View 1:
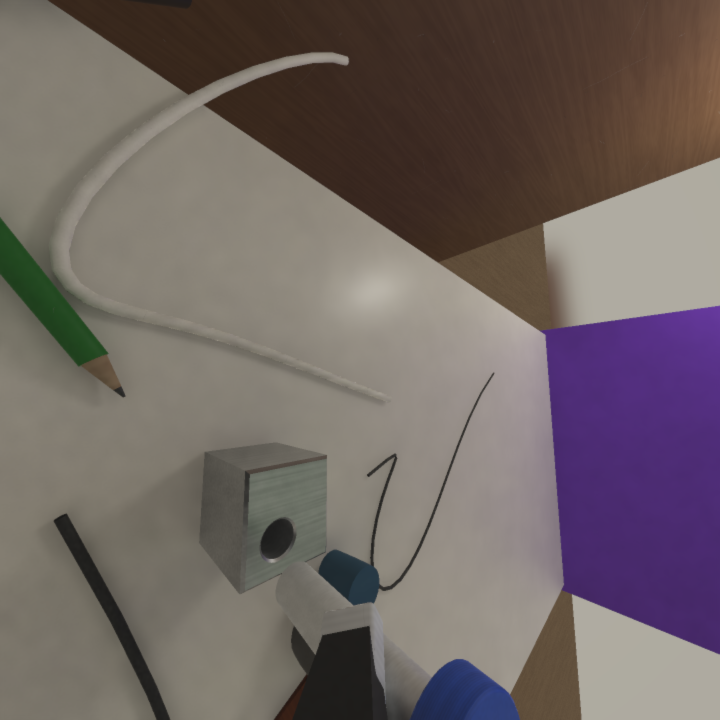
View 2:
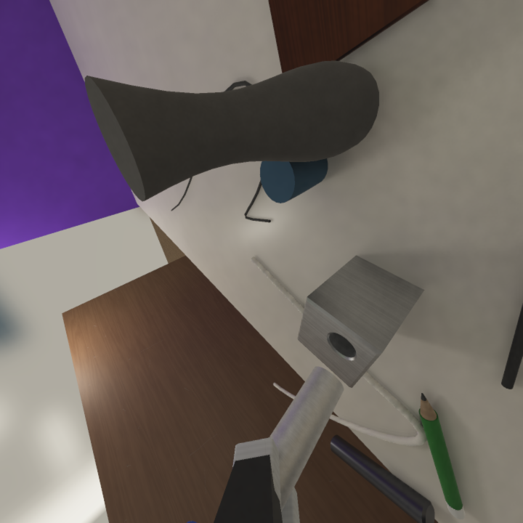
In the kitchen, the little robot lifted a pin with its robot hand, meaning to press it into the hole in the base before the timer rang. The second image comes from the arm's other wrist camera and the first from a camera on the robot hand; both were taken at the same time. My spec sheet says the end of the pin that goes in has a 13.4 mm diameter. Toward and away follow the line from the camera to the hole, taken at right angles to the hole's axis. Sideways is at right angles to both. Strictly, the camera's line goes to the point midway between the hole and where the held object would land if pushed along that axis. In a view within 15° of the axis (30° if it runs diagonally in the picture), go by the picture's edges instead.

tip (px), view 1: (294, 584)
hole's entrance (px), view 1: (278, 539)
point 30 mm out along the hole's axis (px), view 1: (324, 573)
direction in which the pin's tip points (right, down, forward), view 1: [-0.61, 0.14, 0.78]
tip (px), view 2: (328, 378)
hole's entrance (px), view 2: (340, 346)
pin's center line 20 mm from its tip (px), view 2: (301, 424)
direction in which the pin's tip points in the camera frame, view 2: [0.66, -0.54, 0.53]
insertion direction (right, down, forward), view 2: [0.74, -0.45, 0.50]
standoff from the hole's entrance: 19.8 mm
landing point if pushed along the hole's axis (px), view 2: (352, 347)
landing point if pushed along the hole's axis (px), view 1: (267, 559)
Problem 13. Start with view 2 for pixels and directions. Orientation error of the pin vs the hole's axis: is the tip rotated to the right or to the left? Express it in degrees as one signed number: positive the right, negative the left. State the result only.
-7
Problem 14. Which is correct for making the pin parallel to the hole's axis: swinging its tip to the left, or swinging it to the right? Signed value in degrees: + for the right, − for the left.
7
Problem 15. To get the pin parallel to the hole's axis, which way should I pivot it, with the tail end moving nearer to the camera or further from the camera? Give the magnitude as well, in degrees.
2 degrees nearer
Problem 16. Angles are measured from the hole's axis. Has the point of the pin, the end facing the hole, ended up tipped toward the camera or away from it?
Toward the camera
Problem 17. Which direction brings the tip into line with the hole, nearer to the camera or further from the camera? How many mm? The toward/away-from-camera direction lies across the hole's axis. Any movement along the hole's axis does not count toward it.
6.1 mm further
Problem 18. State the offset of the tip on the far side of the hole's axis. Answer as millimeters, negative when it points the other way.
-6.1
